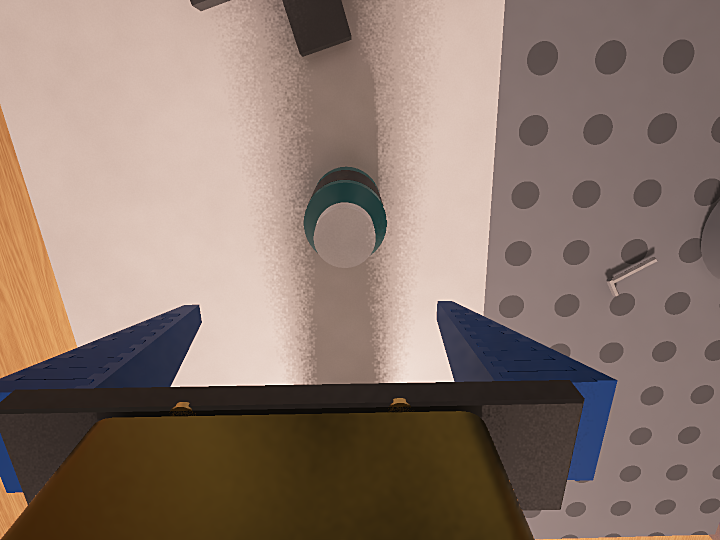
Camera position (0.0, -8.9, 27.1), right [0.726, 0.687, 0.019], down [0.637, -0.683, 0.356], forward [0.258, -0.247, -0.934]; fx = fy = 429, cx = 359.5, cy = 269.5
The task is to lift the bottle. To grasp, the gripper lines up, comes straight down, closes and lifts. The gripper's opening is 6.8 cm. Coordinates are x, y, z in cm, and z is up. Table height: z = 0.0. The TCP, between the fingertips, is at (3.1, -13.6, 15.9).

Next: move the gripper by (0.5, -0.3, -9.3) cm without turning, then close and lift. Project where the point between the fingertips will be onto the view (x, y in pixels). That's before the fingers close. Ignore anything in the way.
(335, 237)

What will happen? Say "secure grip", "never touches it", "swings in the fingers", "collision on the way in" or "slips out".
secure grip

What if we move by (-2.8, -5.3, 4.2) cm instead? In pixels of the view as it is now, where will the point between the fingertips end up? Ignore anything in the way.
(37, 483)

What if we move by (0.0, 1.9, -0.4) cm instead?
(364, 261)

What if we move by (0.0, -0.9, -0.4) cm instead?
(300, 325)
